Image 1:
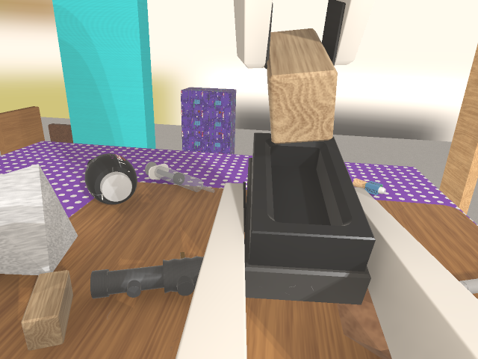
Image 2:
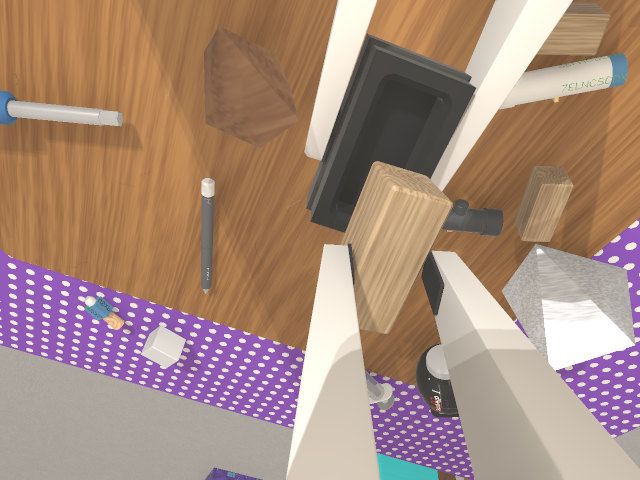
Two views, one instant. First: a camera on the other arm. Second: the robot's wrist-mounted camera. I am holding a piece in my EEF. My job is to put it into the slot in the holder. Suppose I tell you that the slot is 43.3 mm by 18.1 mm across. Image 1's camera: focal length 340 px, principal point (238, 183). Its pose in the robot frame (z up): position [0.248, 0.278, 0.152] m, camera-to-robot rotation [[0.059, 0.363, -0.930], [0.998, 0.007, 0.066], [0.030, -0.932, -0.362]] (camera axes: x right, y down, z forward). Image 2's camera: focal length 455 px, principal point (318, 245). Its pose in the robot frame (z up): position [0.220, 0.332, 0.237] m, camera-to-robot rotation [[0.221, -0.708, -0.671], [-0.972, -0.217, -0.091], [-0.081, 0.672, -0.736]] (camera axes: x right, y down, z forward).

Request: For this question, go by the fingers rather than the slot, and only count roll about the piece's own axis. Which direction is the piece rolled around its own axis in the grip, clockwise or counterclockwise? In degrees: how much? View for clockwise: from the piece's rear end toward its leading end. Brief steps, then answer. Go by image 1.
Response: Across its leading end, its midline runs from (272, 112) to (318, 108)
Square in the fingers, that would run from (273, 115) to (317, 106)
So it's rolled about 15° clockwise
So: 15° clockwise
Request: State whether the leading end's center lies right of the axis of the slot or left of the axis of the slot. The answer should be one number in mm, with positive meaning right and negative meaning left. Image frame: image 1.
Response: -4.8
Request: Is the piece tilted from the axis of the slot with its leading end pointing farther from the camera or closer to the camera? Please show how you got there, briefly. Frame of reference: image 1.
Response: If it were straight, the piece would be seen about 68° from end-on
It's seen about 64° from end-on
Its rear end leans 68 - 64 = 4° closer to the camera, so its leading end points farther from the camera
So: farther
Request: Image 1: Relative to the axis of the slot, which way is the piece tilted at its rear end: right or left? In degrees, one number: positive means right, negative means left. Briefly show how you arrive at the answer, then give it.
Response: Leading end at (295, 110)
20 mm back along its center line: (295, 48)
If it were straight, that would be at (303, 47)
The difference has a component of 8.0 px left
At about 3.38 px/mm, that's 8.0 / 3.38 = 2.4 mm
Its rear end leans asin(2.4 / 20) = 7° that way, so its leading end points right
So: -7
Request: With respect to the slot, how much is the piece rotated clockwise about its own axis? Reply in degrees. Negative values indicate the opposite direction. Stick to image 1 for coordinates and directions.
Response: 0
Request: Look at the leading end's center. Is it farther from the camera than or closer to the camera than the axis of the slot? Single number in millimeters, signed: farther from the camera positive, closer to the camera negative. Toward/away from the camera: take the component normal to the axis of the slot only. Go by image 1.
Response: 17.9
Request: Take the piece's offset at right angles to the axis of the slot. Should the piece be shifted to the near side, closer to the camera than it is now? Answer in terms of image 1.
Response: Yes
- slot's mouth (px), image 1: (301, 173)
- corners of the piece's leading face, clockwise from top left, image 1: (270, 88), (311, 84), (329, 140), (274, 144)
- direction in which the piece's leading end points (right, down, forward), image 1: [0.10, 0.79, 0.61]
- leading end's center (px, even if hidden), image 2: (373, 233)
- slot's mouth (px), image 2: (387, 160)
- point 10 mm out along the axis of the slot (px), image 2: (391, 172)
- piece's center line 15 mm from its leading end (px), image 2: (386, 258)
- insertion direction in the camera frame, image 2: [0.02, -0.50, 0.87]
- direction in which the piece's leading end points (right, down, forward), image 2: [-0.13, -0.48, 0.87]
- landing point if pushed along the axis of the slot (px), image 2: (369, 214)
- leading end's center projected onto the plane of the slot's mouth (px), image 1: (290, 145)
